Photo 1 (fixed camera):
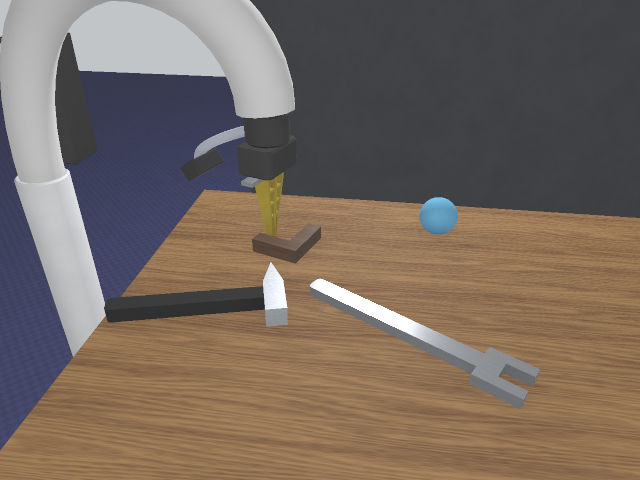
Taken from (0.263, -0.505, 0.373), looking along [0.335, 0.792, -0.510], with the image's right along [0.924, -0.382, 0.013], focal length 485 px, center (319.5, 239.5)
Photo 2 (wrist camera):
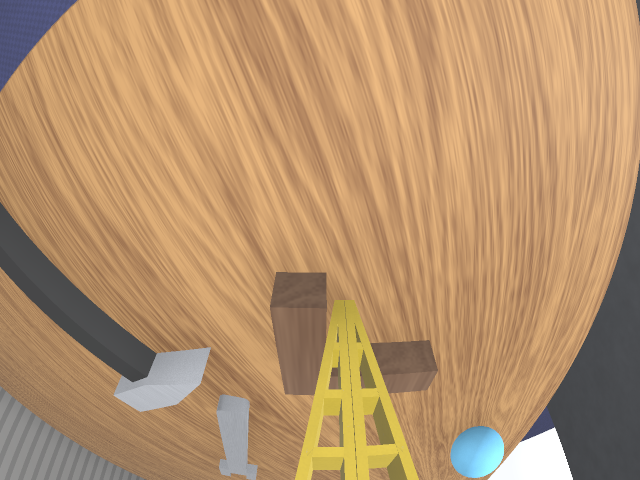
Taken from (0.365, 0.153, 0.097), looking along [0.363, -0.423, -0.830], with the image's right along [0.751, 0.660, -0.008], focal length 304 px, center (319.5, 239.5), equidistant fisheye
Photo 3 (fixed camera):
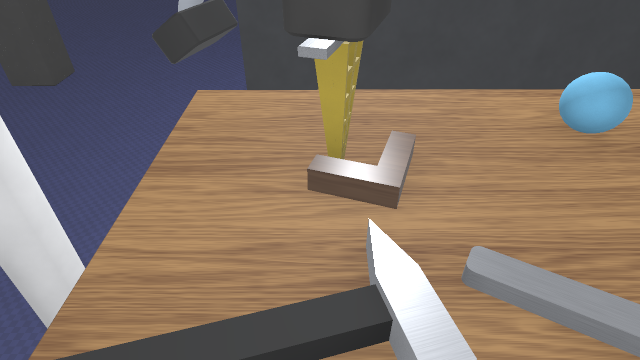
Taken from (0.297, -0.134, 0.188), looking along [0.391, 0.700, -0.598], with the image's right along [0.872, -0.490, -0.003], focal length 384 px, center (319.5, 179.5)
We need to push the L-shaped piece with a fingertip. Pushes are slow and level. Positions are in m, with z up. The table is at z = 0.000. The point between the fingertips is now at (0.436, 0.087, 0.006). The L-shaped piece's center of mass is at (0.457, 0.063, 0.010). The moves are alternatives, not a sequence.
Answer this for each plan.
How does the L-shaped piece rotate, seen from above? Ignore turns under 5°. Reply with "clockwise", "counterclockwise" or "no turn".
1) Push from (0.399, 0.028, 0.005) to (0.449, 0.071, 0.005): clockwise
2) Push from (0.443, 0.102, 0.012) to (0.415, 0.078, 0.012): counterclockwise
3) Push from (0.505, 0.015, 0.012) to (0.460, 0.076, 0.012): counterclockwise
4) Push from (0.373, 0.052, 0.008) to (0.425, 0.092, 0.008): clockwise
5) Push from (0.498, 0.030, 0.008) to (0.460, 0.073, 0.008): counterclockwise
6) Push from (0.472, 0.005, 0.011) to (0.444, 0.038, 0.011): clockwise
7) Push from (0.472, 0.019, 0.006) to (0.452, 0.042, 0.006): clockwise
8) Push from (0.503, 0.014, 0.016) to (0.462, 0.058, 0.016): no turn
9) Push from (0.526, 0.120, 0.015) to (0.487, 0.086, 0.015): no turn
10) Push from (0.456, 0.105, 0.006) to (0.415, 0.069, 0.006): counterclockwise
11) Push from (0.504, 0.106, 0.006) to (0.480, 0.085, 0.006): no turn
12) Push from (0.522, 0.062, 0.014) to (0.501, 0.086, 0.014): counterclockwise
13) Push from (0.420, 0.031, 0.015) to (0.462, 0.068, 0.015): no turn
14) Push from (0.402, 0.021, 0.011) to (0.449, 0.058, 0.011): no turn
